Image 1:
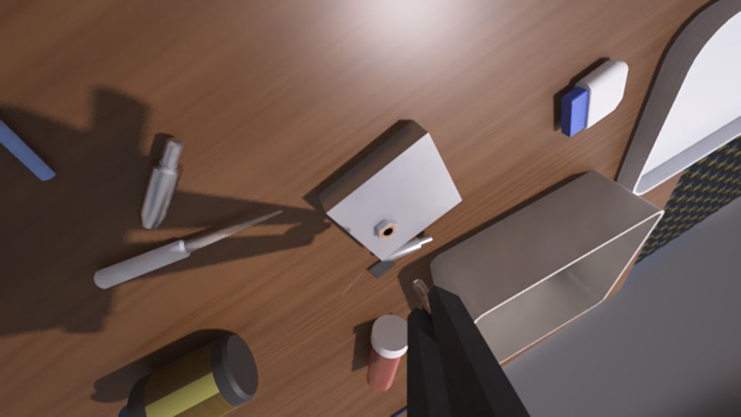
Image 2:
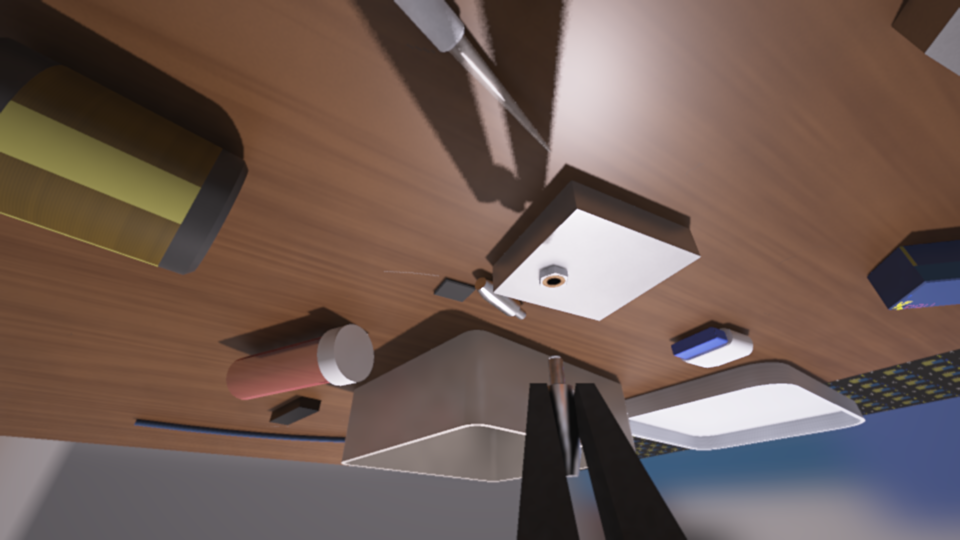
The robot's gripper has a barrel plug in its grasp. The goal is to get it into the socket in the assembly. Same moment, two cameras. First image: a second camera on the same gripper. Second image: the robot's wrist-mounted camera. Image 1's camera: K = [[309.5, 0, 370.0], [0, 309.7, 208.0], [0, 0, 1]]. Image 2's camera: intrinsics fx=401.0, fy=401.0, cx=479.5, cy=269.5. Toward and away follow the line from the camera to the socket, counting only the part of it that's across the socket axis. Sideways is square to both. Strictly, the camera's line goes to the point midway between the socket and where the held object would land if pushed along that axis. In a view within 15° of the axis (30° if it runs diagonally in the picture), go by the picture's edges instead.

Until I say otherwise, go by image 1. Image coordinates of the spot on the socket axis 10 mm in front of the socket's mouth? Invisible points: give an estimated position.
(396, 244)
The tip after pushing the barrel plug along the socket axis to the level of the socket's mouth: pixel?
(387, 236)
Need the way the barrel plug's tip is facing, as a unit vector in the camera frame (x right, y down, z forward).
[-0.46, -0.62, 0.64]
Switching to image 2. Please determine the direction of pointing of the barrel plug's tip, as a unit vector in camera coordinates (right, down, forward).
[-0.02, -0.86, 0.50]
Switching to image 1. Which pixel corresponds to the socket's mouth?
(388, 231)
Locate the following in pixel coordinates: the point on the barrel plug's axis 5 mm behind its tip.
(422, 290)
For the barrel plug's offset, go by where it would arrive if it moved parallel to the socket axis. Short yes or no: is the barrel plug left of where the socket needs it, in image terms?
Yes
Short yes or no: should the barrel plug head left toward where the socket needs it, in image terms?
No
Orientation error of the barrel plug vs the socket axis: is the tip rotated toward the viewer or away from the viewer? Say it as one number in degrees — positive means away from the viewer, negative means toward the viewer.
-3
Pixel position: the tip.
(416, 281)
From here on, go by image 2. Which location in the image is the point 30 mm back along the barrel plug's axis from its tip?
(564, 444)
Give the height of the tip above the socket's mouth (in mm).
32.9 mm
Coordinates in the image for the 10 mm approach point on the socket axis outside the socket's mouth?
(556, 302)
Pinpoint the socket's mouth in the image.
(553, 281)
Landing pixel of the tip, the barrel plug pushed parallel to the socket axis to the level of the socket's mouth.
(545, 283)
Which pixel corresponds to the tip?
(554, 357)
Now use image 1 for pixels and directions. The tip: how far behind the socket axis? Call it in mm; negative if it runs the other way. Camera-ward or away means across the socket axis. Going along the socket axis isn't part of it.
2.9
